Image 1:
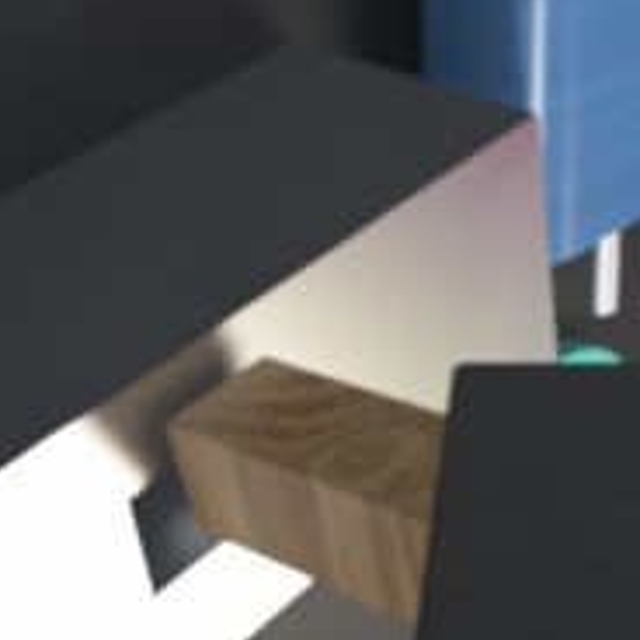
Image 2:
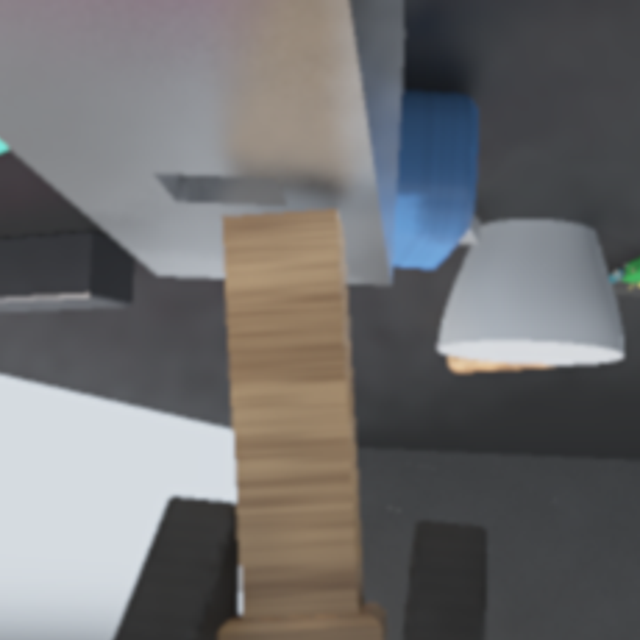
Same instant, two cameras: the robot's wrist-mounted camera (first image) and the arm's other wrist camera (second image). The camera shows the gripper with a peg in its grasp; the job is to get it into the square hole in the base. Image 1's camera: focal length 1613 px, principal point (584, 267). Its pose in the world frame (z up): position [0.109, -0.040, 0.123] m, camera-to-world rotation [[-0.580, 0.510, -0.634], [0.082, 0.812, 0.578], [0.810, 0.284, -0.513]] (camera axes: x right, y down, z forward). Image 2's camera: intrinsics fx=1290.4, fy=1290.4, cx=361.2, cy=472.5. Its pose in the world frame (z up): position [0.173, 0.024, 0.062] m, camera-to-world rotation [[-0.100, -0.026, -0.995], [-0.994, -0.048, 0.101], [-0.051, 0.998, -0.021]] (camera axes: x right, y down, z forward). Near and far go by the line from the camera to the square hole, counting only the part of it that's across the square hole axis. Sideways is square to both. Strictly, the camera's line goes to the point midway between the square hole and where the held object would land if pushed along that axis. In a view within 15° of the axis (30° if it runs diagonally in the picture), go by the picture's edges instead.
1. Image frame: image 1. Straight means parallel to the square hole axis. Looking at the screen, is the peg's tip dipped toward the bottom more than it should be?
Yes
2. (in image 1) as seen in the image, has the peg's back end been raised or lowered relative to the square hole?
it's been raised.
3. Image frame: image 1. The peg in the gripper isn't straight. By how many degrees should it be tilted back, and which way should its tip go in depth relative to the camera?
5°, tip toward the camera
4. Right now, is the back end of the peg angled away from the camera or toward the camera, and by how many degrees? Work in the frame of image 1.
Toward the camera, 5 degrees
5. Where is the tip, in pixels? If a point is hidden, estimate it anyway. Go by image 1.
(232, 442)
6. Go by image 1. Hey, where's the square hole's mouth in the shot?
(190, 512)
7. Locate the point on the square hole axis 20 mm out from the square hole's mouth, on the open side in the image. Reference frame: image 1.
(369, 606)
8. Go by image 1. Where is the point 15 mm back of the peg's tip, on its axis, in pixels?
(364, 492)
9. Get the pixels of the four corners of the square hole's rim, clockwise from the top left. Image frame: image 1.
(124, 499), (227, 424), (249, 524), (152, 601)
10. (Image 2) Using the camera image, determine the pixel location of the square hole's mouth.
(223, 190)
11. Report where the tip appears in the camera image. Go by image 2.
(285, 224)
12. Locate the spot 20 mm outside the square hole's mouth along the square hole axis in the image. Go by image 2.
(211, 401)
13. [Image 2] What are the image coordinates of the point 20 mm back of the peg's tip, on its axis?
(296, 429)
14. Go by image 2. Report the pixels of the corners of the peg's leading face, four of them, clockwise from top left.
(221, 216), (336, 208), (344, 232), (238, 239)
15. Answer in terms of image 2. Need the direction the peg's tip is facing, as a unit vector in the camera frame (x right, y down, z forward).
[-0.05, -1.00, 0.02]
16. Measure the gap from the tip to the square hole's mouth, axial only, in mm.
2.2
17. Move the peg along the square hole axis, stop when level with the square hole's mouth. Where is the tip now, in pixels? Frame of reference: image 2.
(286, 202)
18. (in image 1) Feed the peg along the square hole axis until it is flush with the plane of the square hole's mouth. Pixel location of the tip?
(213, 433)
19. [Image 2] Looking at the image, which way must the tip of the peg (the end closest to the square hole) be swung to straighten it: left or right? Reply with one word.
right
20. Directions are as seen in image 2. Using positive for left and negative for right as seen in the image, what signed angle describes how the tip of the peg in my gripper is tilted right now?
6°
